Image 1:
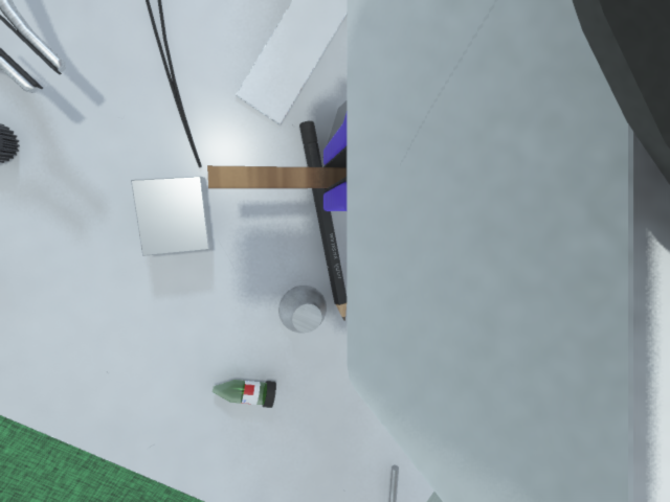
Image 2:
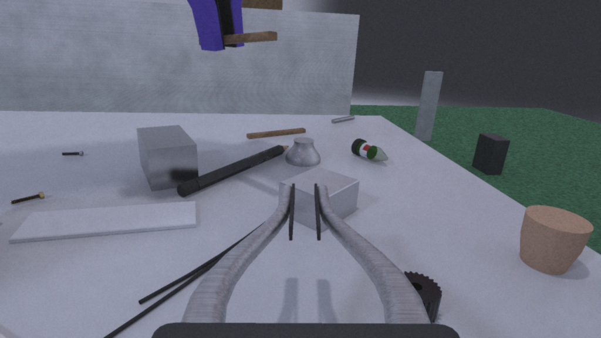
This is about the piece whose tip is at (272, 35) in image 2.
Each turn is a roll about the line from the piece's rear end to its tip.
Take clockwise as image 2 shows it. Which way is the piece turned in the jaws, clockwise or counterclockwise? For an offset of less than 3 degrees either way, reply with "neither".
Clockwise
